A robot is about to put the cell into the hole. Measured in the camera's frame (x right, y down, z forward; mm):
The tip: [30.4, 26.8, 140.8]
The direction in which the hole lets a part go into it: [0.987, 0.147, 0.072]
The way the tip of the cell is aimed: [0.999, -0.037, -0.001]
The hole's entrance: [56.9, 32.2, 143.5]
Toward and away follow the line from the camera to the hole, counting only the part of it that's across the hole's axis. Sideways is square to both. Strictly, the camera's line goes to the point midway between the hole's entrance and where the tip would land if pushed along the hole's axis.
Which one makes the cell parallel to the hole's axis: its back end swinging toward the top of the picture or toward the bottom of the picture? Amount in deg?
up, 10 deg
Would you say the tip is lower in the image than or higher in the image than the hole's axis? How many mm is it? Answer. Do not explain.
higher, 1 mm
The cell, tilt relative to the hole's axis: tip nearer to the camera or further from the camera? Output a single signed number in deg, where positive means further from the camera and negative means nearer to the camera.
-6
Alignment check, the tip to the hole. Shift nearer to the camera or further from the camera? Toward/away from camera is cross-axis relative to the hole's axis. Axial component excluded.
further
